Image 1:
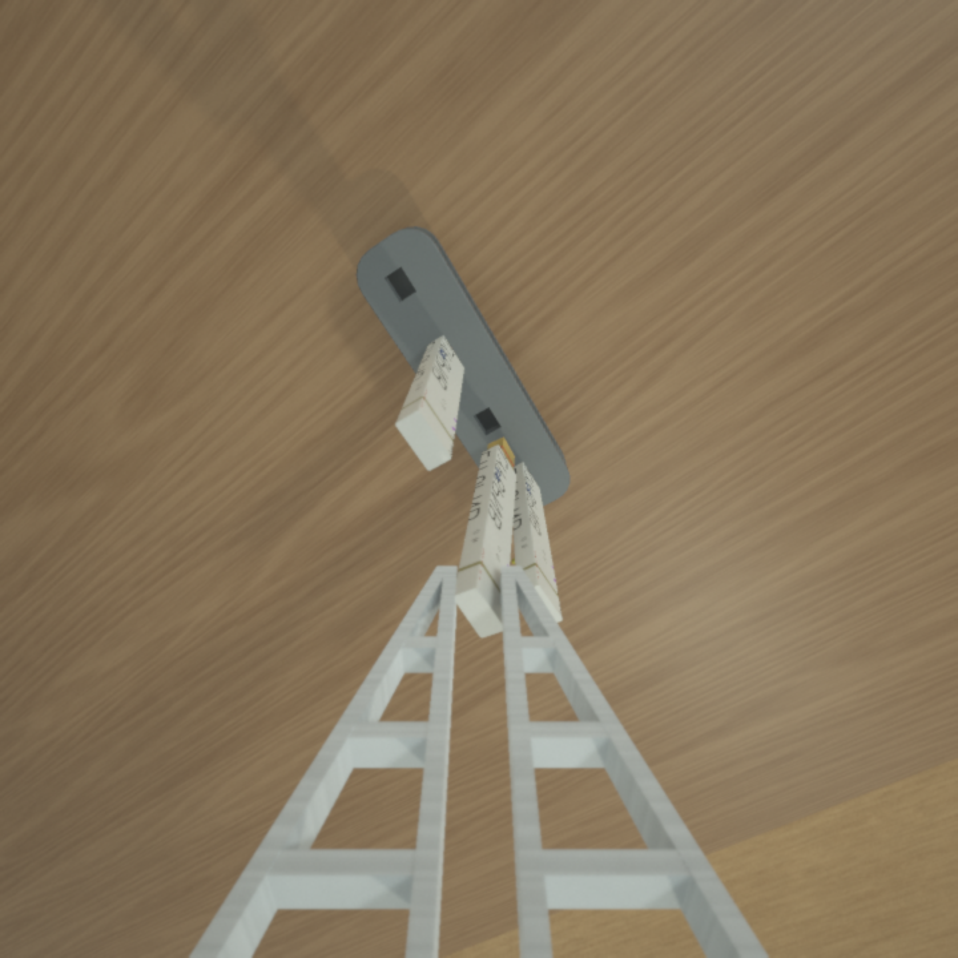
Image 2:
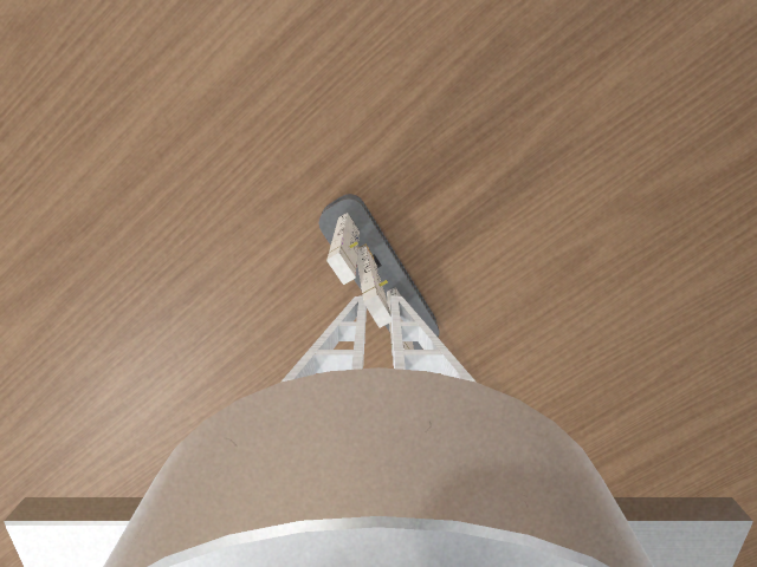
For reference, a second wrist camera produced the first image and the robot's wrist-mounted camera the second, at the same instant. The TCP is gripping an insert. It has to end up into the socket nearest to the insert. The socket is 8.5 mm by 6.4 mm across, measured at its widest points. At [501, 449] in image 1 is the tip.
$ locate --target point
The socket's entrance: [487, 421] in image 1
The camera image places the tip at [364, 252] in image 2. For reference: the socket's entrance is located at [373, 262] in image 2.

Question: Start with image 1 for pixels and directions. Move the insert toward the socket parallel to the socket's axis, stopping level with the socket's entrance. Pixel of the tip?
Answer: [501, 443]
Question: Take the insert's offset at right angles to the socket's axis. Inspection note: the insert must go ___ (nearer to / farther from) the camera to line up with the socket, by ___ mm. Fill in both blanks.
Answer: Nearer to, 8 mm
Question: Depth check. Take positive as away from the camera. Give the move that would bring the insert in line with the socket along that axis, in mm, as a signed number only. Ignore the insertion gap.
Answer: -8
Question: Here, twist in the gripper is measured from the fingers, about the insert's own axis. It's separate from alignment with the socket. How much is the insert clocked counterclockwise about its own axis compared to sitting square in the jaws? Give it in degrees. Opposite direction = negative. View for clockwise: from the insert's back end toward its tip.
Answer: 29
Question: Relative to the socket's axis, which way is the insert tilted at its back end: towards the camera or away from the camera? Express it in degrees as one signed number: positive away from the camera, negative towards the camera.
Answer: 2
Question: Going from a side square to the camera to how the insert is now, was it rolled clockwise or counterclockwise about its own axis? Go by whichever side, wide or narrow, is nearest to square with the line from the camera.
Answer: Counterclockwise
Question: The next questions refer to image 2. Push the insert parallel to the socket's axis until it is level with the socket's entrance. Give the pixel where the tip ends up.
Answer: [364, 249]
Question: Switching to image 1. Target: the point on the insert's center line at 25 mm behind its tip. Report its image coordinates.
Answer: [496, 485]
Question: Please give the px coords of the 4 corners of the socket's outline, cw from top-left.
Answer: [473, 416], [489, 406], [501, 426], [485, 435]
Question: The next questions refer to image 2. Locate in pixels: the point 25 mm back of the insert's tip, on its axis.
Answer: [367, 266]
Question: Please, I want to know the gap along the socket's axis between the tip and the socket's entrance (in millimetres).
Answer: 5
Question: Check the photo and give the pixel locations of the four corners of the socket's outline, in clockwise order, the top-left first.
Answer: [364, 259], [374, 253], [382, 265], [372, 271]
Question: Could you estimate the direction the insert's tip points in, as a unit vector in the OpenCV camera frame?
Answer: [-0.09, -0.35, 0.93]
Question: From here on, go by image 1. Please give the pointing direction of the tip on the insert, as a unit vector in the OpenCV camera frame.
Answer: [0.09, -0.48, 0.87]
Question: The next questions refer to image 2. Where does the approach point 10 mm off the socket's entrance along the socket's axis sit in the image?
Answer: [373, 268]
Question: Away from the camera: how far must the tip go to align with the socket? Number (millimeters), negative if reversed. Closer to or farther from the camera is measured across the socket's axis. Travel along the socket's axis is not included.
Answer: 8
